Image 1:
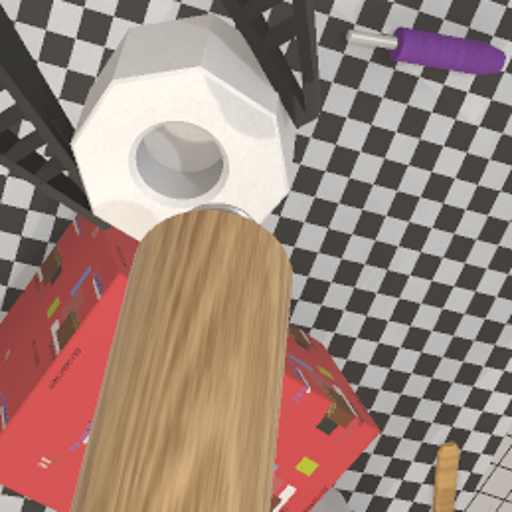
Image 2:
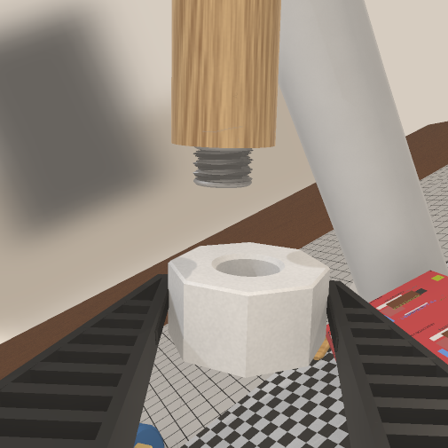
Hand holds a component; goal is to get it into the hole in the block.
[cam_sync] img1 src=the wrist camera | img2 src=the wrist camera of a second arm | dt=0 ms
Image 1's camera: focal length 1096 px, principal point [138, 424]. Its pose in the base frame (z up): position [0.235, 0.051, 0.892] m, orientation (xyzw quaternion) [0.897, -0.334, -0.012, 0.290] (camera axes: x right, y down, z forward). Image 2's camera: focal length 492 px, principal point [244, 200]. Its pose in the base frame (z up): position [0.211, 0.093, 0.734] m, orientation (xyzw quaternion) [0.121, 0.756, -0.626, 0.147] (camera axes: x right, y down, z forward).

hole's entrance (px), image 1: [178, 166]
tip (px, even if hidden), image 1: [218, 238]
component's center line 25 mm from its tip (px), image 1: [202, 334]
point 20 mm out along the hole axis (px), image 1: [163, 230]
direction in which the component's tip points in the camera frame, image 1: [0.16, -0.72, 0.67]
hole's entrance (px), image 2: [248, 264]
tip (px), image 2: [222, 183]
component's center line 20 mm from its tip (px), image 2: [224, 106]
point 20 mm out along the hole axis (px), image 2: [250, 188]
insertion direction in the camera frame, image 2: [-0.03, 0.98, 0.19]
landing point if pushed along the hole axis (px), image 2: [221, 255]
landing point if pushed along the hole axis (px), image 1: [230, 173]
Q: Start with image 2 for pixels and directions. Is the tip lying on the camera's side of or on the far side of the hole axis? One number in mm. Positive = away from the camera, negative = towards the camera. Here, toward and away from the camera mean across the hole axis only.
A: 6.5
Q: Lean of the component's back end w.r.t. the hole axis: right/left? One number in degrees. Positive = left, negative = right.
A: 0.0
